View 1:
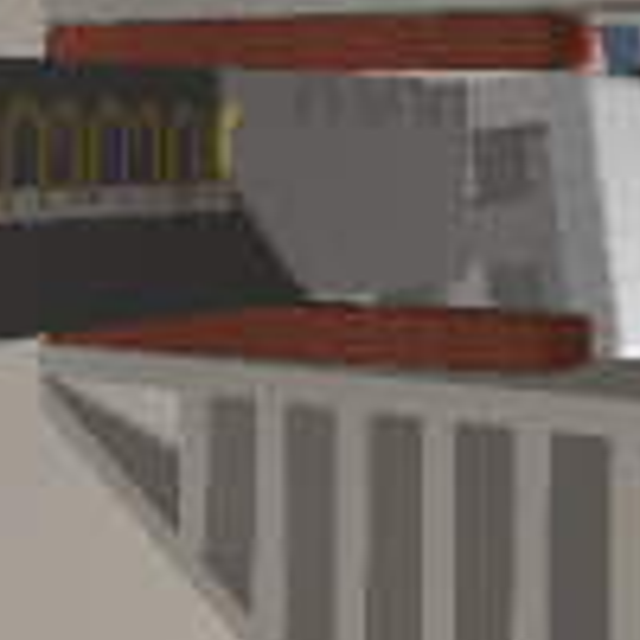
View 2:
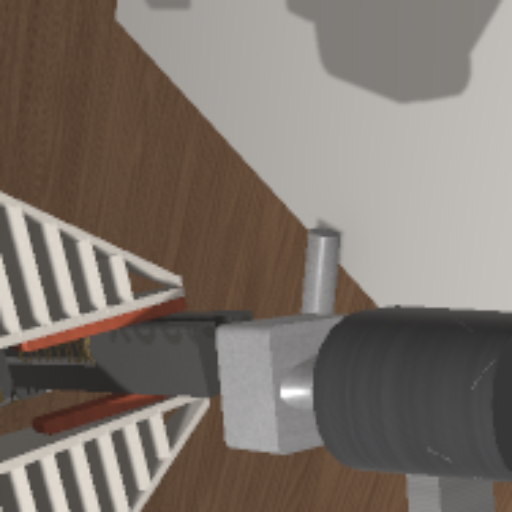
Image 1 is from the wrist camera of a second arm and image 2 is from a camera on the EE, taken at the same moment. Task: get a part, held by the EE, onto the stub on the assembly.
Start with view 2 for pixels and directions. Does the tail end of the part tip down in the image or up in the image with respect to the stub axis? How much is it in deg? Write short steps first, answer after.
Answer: Leading end at [269, 378]
30 mm back along its center line: [417, 388]
If it were straight, that would be at [416, 383]
The difference has a component of 5.2 px down in the image
At about 7.65 px/mm, that's 5.2 / 7.65 = 0.7 mm
Its tail end leans asin(0.7 / 30) = 1° that way, so its leading end points up in the image
Answer: Down, 1°

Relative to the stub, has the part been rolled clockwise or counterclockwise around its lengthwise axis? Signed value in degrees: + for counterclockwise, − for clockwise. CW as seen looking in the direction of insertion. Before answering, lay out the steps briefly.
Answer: Across its leading end, its midline runs from [264, 318] to [273, 437]
Matched to the stub, that would run from [257, 320] to [280, 435]
So it's rolled about 8° clockwise
Answer: -8

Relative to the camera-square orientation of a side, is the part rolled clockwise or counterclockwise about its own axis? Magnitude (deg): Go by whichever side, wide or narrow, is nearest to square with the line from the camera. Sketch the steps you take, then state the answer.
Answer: Across its leading end, its midline runs from [264, 318] to [273, 437]
Square to the camera, that would run from [273, 318] to [264, 438]
So it's rolled about 12° counterclockwise
Answer: Counterclockwise, 12°

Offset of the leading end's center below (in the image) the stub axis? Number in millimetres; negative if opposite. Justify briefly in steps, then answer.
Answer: Leading end at [269, 378], stub at [230, 353]
Gap along the axis ≈ 9.9 mm
Pushed straight on, it lands at [227, 377]
Its miss has a component of 24.0 px down in the image
Scale that way ≈ 6.56 px/mm
Offset = 24.0 / 6.56 = 3.7 mm
Answer: 3.7

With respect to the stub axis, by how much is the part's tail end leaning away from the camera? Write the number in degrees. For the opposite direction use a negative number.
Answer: 1

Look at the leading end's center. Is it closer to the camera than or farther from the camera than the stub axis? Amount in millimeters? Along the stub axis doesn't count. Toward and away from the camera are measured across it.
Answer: Closer, 0.4 mm
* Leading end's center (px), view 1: [462, 234]
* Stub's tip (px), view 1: [373, 179]
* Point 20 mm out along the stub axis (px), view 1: [497, 174]
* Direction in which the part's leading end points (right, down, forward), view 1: [-0.47, -0.03, -0.88]
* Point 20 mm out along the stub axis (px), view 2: [317, 354]
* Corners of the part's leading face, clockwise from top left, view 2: [213, 325], [310, 312], [319, 426], [224, 449]
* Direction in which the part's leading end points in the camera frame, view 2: [-0.80, -0.03, 0.60]
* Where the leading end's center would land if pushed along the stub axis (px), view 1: [398, 240]

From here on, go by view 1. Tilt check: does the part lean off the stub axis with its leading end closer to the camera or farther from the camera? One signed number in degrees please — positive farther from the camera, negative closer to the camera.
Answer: 0
